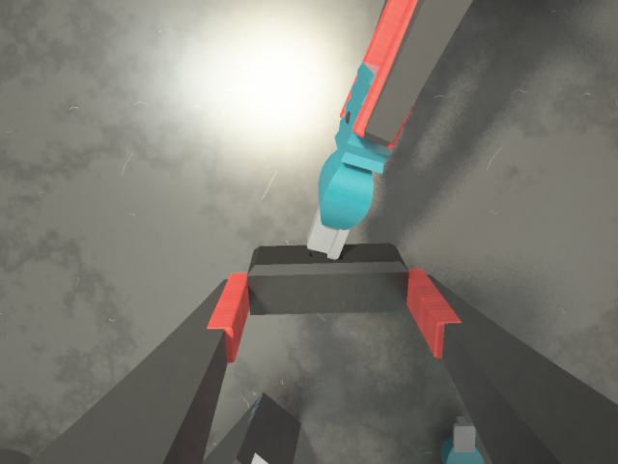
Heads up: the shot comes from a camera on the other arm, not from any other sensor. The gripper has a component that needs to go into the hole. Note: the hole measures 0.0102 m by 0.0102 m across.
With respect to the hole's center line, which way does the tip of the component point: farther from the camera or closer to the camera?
Farther
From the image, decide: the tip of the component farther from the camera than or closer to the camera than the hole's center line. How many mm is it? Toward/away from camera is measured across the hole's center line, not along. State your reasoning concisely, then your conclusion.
Tip at (320, 248), hole at (325, 252)
Gap along the axis ≈ 2.3 mm
Pushed straight in, it lands at (321, 255)
Its miss has a component of 2.8 px closer to the camera
Scale that way ≈ 1.29 px/mm
Offset = 2.8 / 1.29 = 2.2 mm
Answer: Closer, 2.2 mm
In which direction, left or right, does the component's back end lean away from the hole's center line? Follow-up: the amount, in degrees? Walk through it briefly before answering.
Tip at (320, 248)
30 mm back along its center line: (354, 160)
If it were straight, that would be at (320, 151)
The difference has a component of 34.1 px right
At about 3.56 px/mm, that's 34.1 / 3.56 = 9.6 mm
Its back end leans asin(9.6 / 30) = 19° that way, so its tip points left
Answer: Right, 19°
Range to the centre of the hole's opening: 13.7 cm
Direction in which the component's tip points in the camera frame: [-0.30, 0.83, 0.48]
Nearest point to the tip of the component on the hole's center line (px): (325, 246)
